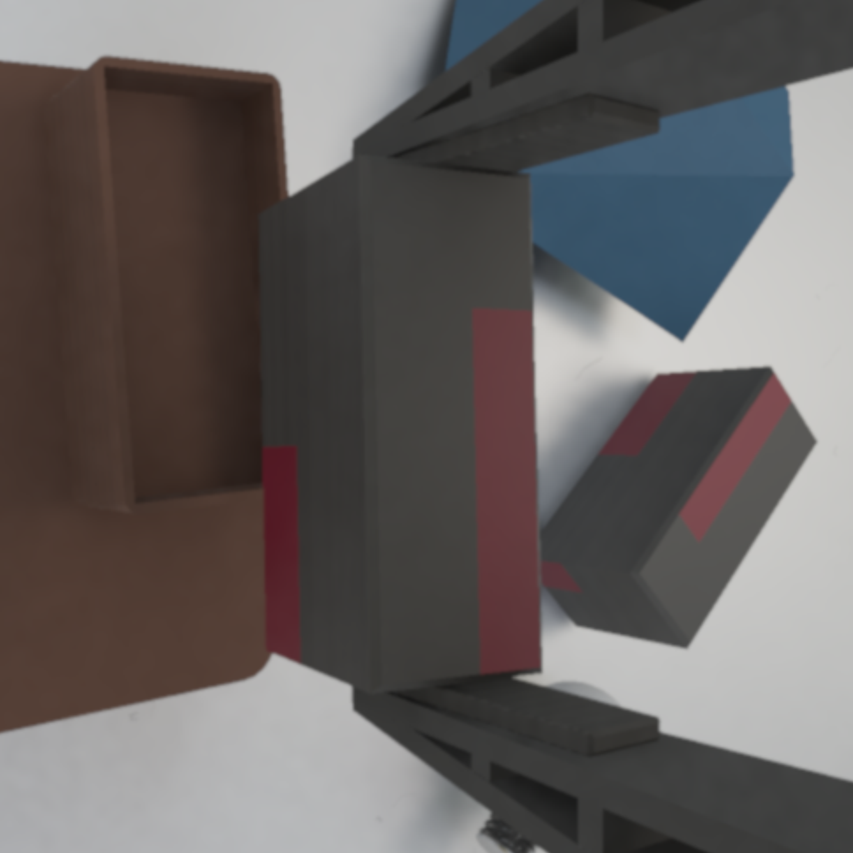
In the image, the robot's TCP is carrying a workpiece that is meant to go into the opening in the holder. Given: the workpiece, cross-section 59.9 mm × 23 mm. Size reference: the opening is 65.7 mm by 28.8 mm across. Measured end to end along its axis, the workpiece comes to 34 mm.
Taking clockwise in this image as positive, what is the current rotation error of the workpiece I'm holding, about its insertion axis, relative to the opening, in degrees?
+4°

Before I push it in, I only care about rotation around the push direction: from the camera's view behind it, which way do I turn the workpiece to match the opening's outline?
Counterclockwise

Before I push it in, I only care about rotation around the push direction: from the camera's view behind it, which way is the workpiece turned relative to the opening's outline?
Clockwise

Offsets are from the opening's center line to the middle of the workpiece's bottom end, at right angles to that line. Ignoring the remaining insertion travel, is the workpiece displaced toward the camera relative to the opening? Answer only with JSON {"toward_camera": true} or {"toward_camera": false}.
{"toward_camera": false}

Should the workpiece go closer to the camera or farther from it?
Closer

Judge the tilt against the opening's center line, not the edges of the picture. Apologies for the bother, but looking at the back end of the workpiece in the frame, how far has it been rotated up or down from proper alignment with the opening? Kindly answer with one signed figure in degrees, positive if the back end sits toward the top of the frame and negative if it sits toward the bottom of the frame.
+3°

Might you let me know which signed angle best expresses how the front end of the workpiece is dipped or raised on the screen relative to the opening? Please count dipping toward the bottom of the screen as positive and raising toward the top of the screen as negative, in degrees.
+3°

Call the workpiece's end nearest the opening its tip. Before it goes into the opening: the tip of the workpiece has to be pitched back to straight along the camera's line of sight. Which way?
Toward the lens

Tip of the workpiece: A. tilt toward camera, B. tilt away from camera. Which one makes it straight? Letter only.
A

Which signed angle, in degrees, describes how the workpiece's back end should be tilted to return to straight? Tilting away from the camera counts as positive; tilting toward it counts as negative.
+7°

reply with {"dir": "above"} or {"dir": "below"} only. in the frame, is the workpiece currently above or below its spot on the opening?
{"dir": "below"}

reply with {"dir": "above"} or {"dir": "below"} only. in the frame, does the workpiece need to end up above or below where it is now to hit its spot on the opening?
{"dir": "above"}
